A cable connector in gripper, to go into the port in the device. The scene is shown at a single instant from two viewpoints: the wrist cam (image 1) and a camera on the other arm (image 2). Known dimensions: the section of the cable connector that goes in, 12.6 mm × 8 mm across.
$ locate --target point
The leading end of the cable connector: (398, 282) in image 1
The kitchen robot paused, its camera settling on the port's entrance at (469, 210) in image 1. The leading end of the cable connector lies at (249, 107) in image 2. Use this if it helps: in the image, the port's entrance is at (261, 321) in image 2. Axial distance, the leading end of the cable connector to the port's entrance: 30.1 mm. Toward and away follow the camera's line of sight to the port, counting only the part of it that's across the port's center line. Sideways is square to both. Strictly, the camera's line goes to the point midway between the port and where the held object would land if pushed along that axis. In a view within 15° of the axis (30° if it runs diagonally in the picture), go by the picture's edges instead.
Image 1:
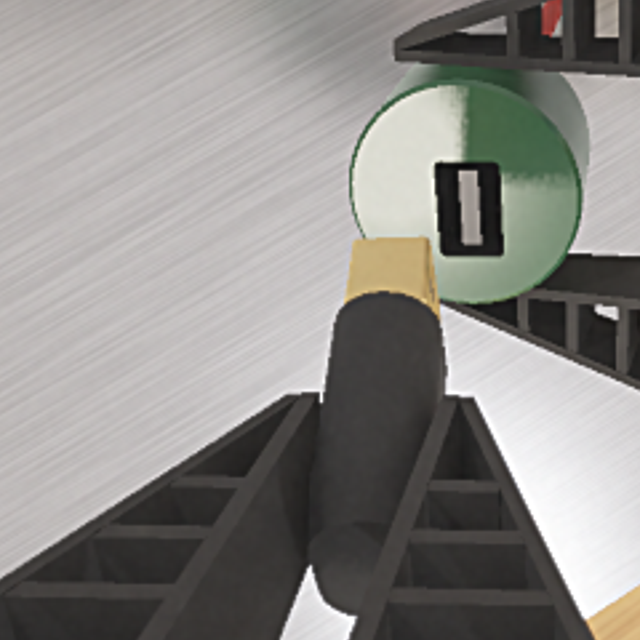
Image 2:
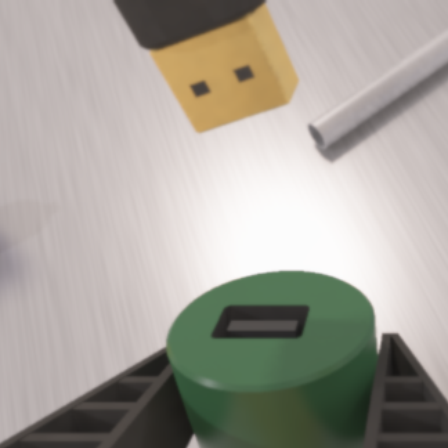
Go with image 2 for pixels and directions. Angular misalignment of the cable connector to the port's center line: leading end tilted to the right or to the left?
right

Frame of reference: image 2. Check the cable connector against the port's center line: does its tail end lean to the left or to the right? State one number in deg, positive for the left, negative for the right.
18

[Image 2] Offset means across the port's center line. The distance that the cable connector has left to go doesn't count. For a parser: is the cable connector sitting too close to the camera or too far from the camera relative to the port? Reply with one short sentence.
It is too far from the camera.

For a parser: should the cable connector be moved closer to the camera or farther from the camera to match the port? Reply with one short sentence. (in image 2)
It should be moved closer to the camera.

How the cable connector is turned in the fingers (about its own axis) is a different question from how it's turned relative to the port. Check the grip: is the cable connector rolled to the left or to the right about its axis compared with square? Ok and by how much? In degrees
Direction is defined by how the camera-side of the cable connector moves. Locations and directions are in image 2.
left, 1°

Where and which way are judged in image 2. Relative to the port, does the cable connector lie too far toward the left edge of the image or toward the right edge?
It lies too far toward the right edge.

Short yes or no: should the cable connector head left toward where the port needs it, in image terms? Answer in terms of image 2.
Yes
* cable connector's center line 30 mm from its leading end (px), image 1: (377, 504)
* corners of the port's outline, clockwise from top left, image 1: (432, 160), (500, 161), (504, 257), (439, 257)
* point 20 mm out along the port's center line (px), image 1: (445, 269)
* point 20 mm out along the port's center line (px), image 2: (236, 195)
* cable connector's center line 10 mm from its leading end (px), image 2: (206, 22)
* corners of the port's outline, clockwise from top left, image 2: (225, 304), (311, 304), (301, 338), (208, 338)
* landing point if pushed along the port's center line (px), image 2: (284, 308)
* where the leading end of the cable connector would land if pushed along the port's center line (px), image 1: (442, 189)

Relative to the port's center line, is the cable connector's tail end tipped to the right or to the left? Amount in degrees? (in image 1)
right, 12°

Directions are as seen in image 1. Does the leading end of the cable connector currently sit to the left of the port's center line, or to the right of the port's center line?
left
